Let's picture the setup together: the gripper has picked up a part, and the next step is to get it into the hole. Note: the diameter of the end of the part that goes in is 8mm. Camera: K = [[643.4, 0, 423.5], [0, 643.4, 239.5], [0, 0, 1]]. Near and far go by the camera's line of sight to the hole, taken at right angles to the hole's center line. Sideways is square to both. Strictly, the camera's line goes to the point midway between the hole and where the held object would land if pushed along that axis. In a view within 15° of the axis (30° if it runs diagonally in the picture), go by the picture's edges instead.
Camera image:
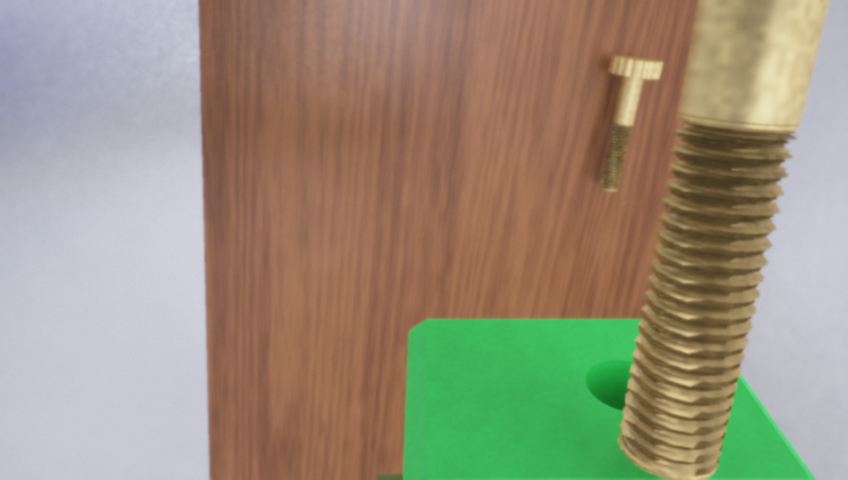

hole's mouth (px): (627, 385)
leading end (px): (666, 452)
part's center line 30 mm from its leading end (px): (745, 77)
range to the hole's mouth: 7.1 cm
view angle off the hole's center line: 53 deg
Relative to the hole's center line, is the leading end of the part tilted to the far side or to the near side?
near side
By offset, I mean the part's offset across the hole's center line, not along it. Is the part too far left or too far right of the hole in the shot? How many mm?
Right, 4.3 mm
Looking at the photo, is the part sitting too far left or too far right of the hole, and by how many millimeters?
Too far right, 4.3 mm
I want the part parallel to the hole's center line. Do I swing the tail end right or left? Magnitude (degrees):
0 deg
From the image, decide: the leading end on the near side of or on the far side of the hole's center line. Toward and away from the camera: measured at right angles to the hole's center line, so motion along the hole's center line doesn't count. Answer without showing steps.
near side
